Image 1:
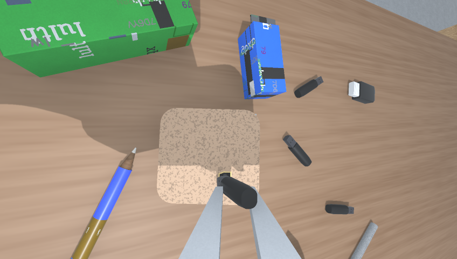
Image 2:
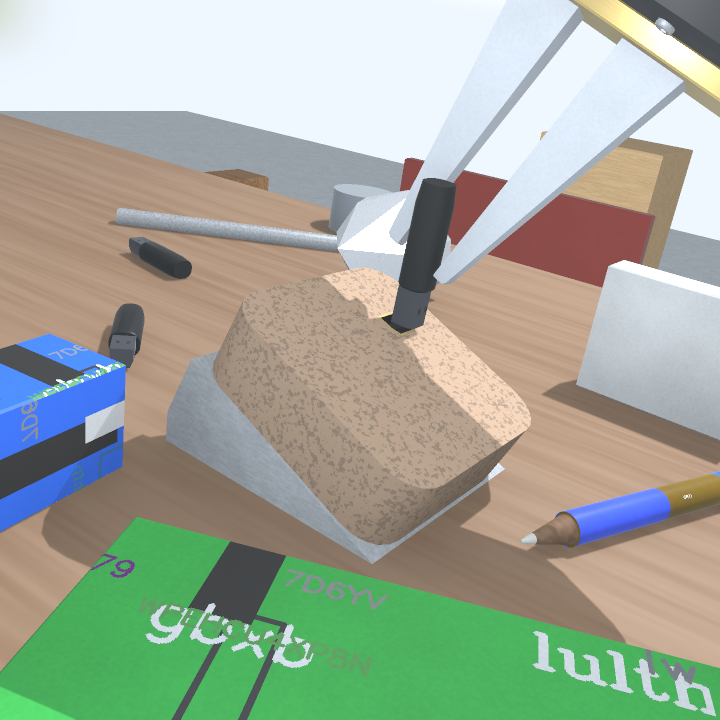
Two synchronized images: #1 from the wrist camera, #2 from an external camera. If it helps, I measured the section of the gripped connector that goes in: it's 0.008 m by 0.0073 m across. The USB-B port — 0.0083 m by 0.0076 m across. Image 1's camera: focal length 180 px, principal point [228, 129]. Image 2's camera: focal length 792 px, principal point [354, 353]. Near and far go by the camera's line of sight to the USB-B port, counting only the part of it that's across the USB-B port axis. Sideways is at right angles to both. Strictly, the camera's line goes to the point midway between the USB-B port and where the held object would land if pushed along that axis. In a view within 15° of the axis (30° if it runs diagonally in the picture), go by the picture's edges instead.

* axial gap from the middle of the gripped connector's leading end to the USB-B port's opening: 1.3 mm
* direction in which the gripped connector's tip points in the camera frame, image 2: [-0.17, 0.89, 0.42]
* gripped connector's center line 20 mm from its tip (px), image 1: [232, 188]
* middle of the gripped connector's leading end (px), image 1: [221, 181]
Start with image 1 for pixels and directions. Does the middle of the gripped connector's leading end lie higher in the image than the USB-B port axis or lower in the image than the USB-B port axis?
lower
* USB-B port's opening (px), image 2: [397, 323]
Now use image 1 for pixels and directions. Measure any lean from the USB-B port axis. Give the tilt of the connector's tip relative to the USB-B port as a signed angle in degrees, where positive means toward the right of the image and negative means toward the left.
-20°
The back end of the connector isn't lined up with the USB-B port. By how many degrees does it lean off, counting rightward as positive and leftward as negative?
+20°
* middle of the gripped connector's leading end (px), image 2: [408, 323]
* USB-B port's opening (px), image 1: [224, 178]
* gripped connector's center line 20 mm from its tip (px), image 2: [422, 260]
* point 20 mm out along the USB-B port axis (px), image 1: [224, 185]
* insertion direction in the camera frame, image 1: [-0.01, 0.07, 1.00]
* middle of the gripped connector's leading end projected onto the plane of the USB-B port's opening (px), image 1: [221, 181]
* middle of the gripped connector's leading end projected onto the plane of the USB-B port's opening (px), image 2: [406, 326]
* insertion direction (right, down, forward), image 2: [-0.44, 0.71, 0.55]
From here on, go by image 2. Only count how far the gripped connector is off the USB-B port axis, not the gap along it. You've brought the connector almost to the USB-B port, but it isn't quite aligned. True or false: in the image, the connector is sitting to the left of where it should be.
False
